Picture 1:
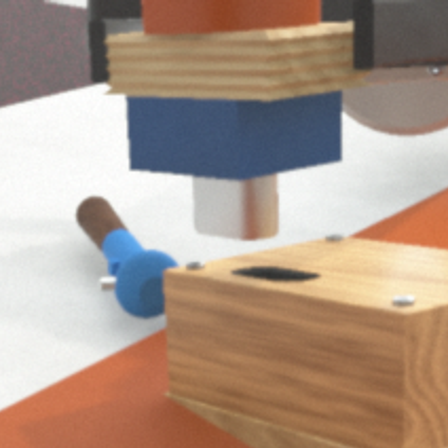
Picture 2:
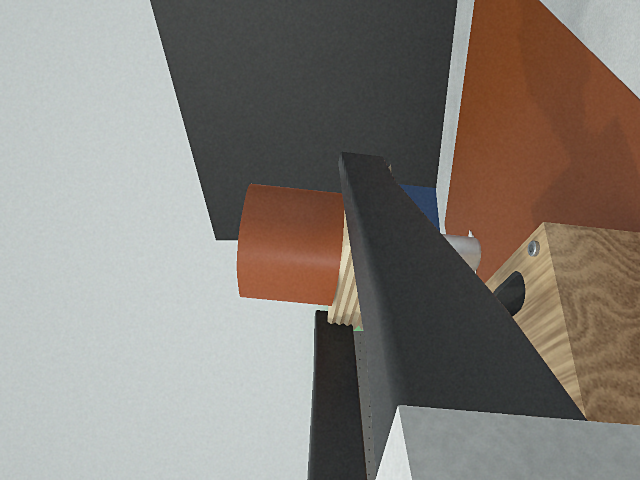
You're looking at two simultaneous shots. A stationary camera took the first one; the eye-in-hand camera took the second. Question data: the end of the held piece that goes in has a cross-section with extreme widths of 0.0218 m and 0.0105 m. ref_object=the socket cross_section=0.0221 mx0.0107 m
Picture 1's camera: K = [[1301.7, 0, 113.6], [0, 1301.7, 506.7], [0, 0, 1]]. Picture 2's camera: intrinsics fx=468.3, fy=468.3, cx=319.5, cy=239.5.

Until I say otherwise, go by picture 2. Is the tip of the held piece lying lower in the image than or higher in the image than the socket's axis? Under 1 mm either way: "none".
higher
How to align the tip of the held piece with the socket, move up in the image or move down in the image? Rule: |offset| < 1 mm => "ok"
down
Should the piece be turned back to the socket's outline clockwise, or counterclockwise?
clockwise
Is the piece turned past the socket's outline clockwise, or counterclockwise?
counterclockwise
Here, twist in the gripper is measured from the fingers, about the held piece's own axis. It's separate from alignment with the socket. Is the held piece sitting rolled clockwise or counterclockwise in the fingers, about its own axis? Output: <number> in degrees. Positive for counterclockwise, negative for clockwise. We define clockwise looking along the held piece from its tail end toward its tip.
-25.8
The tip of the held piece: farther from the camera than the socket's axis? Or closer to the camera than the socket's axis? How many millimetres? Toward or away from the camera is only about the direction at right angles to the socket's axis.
farther, 5 mm
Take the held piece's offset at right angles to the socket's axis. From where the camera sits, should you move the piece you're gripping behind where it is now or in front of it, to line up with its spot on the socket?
In front
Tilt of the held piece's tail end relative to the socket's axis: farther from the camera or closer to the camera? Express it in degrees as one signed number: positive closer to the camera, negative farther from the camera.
-1.2
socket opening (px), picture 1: (275, 274)
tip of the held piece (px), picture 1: (235, 233)
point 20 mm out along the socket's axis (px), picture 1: (273, 184)
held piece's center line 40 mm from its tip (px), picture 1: (231, 42)
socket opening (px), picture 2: (506, 300)
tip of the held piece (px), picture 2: (468, 264)
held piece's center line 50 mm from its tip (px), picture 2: (313, 248)
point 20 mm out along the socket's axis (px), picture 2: (443, 293)
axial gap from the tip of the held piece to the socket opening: 11 mm
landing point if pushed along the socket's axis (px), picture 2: (501, 267)
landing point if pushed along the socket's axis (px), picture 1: (237, 282)
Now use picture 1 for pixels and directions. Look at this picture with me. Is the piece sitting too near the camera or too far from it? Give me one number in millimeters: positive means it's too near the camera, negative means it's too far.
+7 mm
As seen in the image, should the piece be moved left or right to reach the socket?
Right
